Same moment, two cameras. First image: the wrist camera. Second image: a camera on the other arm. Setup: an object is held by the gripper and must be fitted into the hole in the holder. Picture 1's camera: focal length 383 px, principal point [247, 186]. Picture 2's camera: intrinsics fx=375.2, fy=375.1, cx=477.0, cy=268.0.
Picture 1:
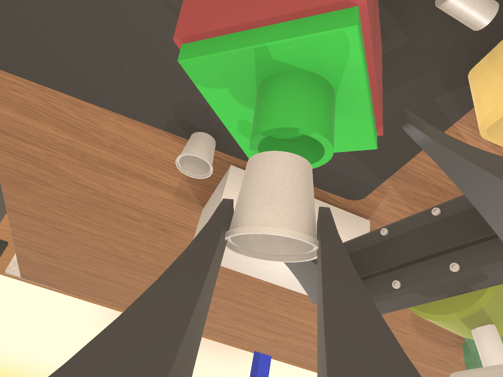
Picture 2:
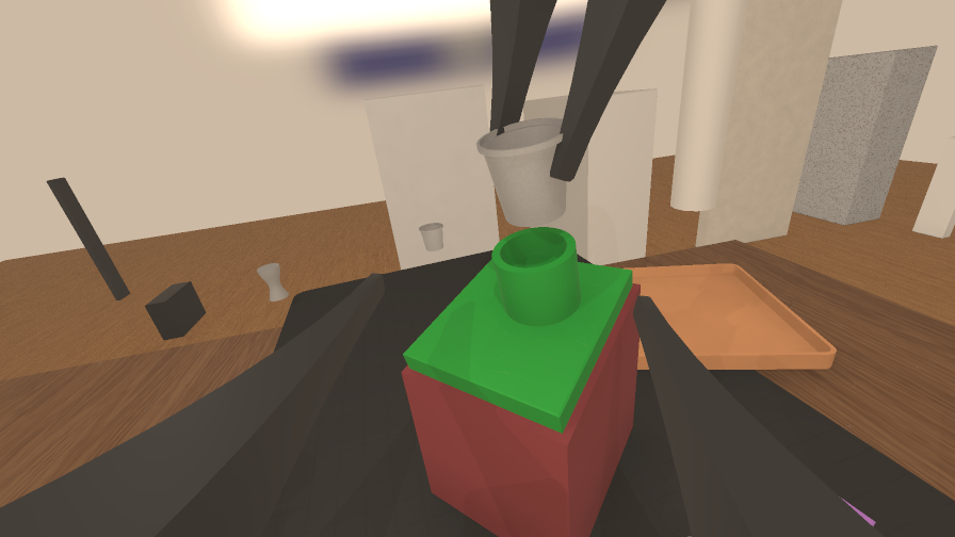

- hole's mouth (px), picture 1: [290, 151]
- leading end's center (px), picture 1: [279, 167]
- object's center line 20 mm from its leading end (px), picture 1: [274, 219]
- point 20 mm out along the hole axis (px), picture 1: [286, 198]
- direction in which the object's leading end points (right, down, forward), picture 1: [0.12, -0.90, 0.41]
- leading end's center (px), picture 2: [535, 211]
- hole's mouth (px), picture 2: [532, 248]
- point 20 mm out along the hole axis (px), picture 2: [524, 201]
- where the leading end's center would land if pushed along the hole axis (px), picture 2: [539, 237]
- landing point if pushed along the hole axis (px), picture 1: [282, 140]

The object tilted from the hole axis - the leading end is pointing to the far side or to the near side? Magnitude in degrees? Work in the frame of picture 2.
0°

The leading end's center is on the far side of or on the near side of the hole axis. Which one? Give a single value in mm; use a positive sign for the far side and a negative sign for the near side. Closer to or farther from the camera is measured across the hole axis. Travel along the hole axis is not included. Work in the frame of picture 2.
+8

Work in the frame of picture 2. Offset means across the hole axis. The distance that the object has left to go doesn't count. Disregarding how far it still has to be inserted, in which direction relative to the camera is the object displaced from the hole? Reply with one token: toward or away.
away

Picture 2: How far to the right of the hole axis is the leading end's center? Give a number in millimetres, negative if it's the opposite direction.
+3

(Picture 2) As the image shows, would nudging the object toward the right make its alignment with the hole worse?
Yes

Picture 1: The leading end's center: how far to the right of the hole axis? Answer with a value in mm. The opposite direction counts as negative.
-4

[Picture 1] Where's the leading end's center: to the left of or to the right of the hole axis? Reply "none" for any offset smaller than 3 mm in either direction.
left

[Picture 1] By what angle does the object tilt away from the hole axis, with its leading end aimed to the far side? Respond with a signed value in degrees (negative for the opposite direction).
0
